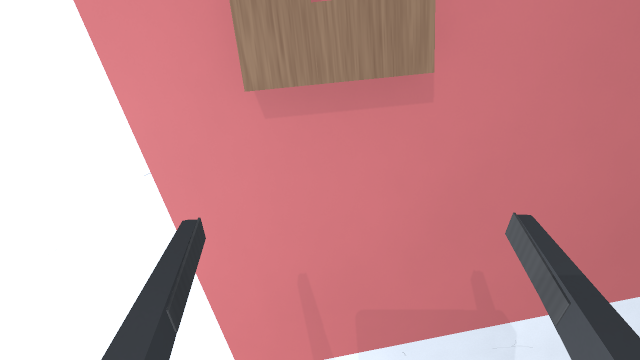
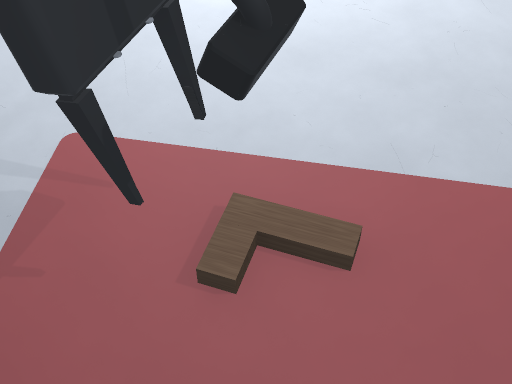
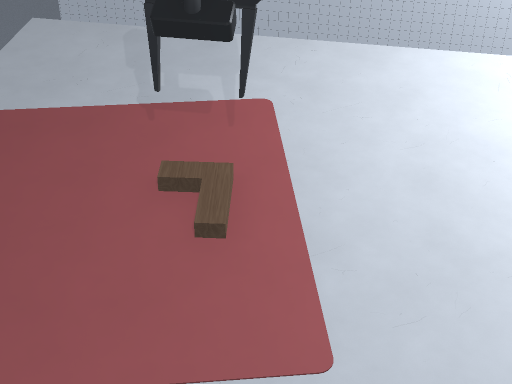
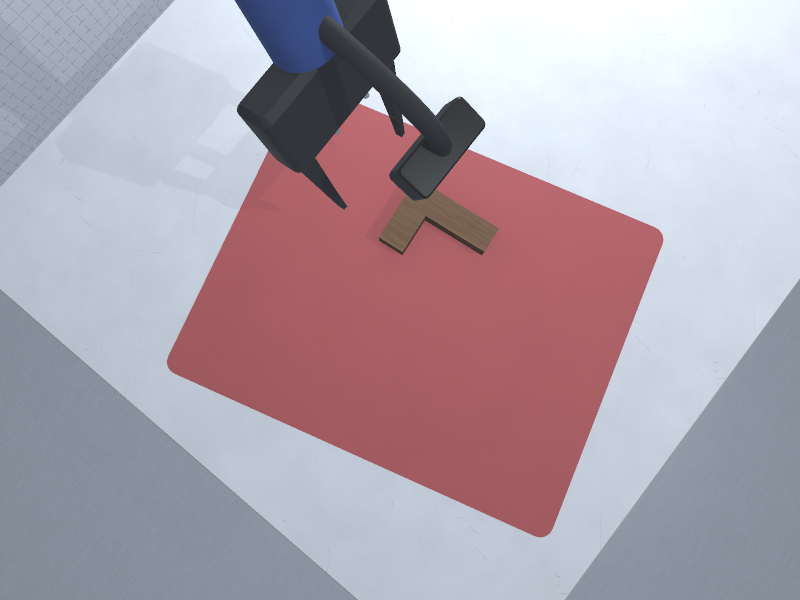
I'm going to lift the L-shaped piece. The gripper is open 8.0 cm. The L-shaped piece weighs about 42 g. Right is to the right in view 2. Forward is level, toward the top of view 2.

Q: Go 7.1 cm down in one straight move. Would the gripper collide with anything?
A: No
